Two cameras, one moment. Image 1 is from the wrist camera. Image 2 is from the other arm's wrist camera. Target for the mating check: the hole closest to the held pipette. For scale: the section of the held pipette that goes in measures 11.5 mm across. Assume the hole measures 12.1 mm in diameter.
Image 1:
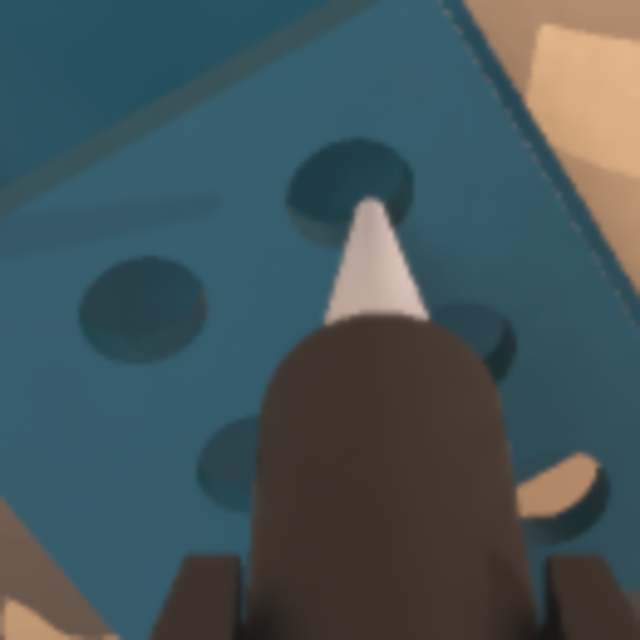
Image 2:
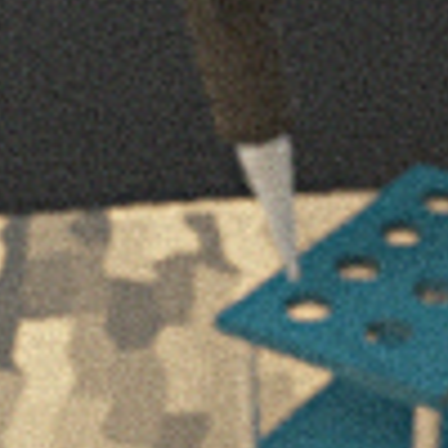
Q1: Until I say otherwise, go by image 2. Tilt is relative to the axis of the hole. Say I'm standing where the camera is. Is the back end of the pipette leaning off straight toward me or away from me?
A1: Toward
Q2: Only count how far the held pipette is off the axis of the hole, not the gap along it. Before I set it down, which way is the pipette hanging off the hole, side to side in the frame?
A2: Left
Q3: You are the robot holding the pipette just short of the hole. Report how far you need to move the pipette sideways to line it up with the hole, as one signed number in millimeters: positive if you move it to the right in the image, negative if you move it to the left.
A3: +3.3 mm
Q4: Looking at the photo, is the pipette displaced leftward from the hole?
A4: Yes
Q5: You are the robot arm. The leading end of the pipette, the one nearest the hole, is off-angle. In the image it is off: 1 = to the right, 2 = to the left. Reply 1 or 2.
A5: 1
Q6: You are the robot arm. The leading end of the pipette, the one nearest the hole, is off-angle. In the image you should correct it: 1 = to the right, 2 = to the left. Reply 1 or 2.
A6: 2
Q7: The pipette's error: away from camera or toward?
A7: Toward the camera.
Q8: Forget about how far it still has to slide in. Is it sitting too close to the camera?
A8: Yes
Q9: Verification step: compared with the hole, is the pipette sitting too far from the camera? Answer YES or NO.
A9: NO
